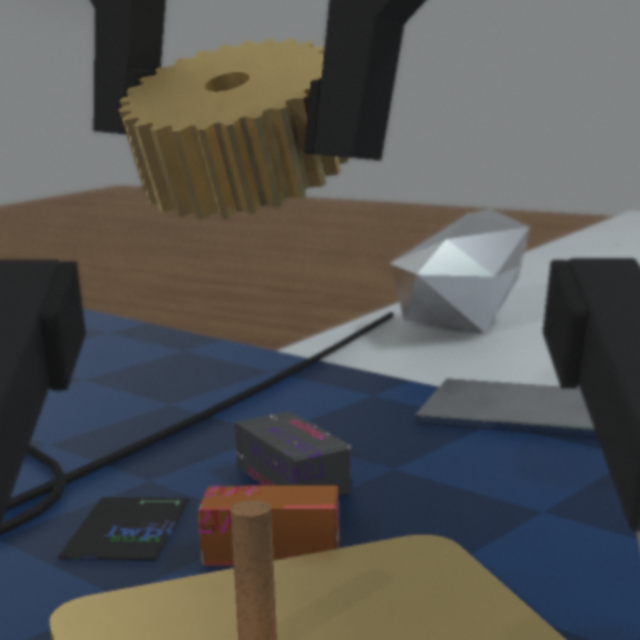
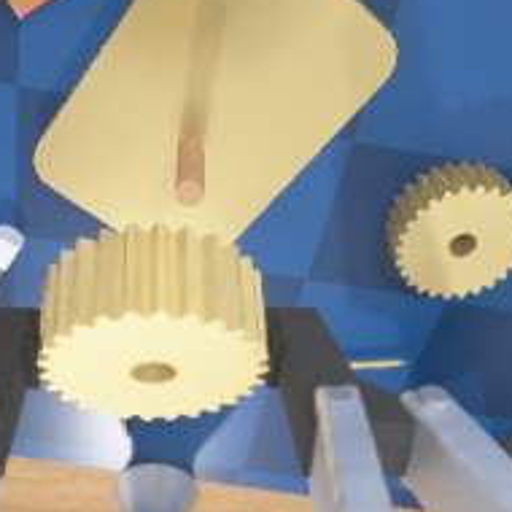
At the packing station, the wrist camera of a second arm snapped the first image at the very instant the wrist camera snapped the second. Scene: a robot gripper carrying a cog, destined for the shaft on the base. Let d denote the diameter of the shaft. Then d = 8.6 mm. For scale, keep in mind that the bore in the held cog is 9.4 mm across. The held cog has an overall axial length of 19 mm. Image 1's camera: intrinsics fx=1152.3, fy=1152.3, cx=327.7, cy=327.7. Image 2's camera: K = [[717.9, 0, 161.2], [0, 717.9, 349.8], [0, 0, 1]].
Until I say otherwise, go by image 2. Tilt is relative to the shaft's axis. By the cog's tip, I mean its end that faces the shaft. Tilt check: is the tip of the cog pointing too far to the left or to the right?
left

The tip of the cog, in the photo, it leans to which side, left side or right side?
left

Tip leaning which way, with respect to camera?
Toward the camera.

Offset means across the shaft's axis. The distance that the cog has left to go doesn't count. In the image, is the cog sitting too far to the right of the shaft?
No

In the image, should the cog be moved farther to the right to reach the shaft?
Yes

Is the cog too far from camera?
No
